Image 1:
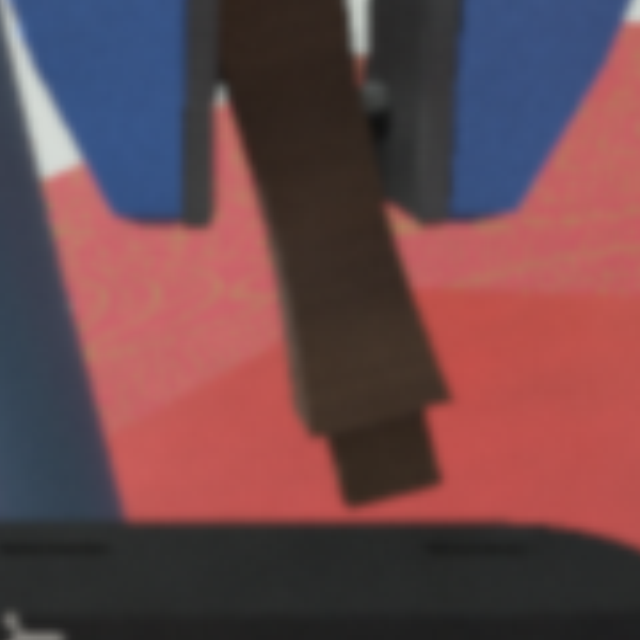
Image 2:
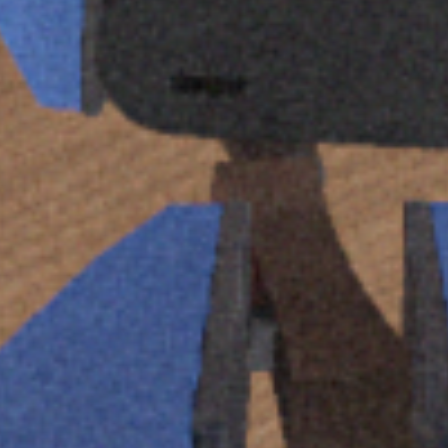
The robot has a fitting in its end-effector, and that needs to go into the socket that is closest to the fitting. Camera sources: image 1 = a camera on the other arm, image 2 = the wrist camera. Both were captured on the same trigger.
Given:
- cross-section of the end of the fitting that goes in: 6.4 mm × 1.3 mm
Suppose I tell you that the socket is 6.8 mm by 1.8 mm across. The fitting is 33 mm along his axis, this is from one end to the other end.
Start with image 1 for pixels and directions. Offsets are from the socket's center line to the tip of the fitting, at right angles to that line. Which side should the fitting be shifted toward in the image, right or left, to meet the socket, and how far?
Right, 5.1 mm

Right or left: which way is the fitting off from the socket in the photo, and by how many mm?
Left, 5.1 mm

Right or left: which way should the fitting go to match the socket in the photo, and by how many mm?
Right, 5.1 mm

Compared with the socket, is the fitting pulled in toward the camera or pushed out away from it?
Pushed out

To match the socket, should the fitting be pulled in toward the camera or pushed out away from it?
Pulled in

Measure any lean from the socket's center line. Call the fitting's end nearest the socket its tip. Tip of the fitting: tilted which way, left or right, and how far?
15.4° to the right

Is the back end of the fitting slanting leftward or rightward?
It slants leftward.
